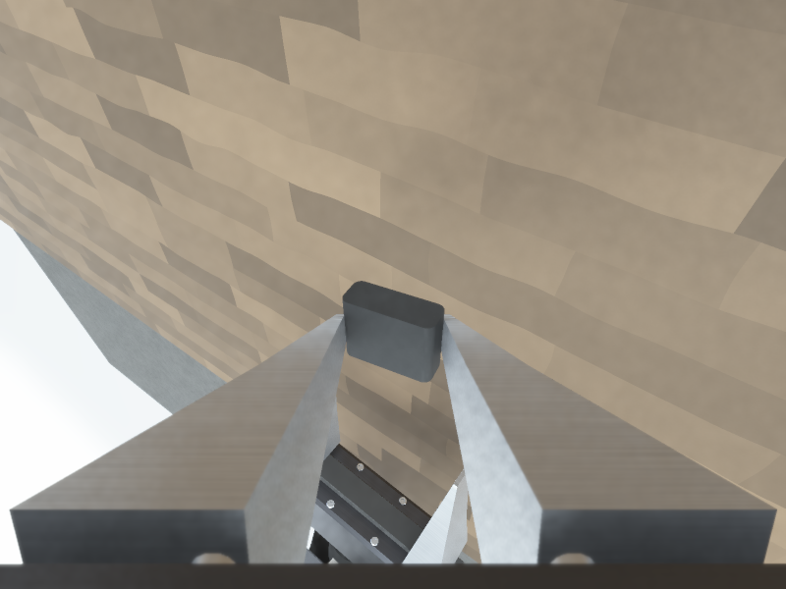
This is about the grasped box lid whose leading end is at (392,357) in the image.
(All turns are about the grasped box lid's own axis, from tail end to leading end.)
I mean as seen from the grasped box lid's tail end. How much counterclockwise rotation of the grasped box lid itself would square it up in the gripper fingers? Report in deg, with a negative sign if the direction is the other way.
26
